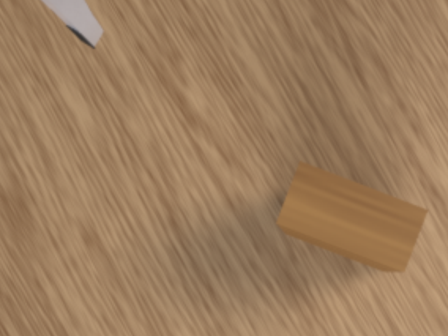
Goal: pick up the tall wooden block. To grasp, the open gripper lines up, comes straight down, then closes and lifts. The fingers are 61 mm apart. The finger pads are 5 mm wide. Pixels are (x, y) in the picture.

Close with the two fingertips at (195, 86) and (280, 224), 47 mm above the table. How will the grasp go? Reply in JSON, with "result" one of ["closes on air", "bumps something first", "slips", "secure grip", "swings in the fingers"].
{"result": "bumps something first"}
